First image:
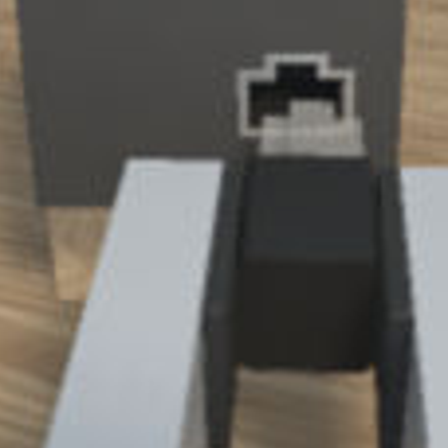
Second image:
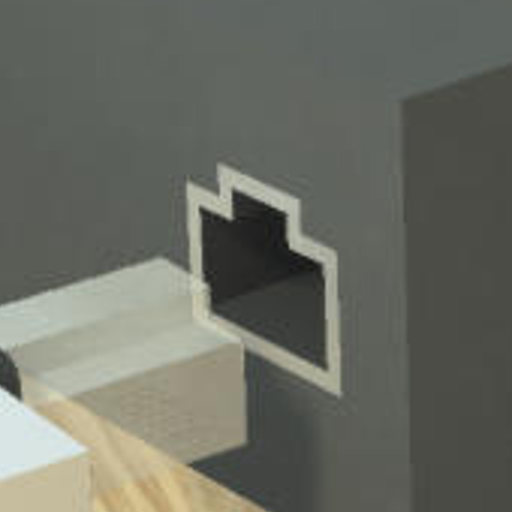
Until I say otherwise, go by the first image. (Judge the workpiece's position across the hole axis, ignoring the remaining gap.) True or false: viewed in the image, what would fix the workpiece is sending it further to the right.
False

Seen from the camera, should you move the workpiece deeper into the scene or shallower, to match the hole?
Shallower

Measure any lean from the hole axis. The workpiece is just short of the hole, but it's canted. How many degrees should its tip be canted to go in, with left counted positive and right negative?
+4.4°

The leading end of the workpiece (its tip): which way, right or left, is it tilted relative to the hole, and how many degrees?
Right, 4.4°
